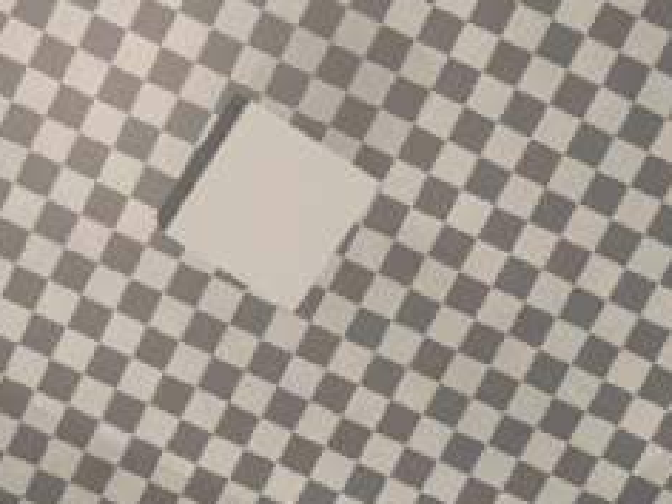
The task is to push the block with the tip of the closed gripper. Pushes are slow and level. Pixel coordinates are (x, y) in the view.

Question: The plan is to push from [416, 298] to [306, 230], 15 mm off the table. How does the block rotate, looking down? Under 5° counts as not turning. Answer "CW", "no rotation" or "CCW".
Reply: no rotation
